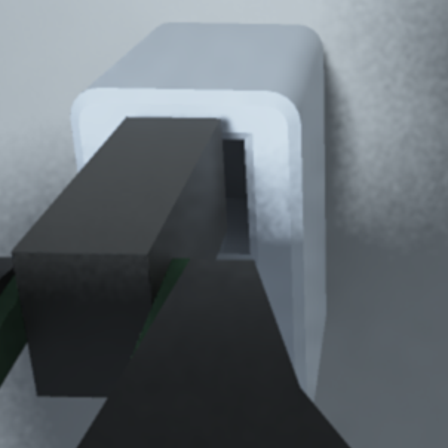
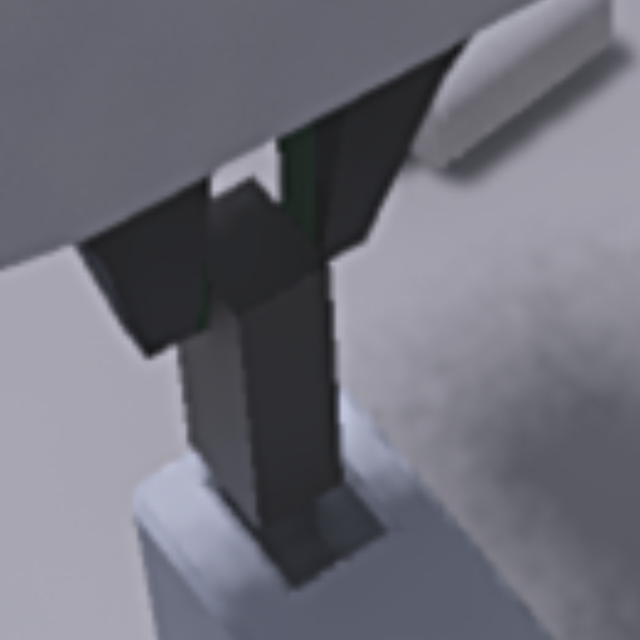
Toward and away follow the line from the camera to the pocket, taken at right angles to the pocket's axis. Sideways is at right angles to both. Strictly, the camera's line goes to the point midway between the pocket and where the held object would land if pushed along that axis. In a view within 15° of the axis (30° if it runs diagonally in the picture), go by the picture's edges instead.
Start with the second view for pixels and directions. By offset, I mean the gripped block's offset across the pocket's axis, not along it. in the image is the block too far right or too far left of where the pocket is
too far left
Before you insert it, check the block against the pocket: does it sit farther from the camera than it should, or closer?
Farther
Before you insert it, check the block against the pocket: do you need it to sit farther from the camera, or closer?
Closer
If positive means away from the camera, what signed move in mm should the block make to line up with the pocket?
-4.1 mm
